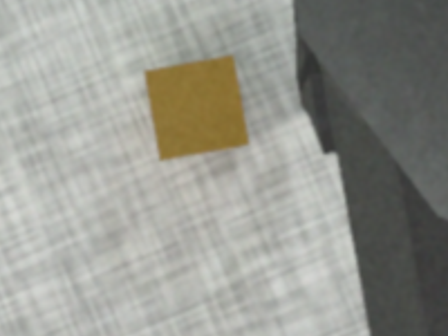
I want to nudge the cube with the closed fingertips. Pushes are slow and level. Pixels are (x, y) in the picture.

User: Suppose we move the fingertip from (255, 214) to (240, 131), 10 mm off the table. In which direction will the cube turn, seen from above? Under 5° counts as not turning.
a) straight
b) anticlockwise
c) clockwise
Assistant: b
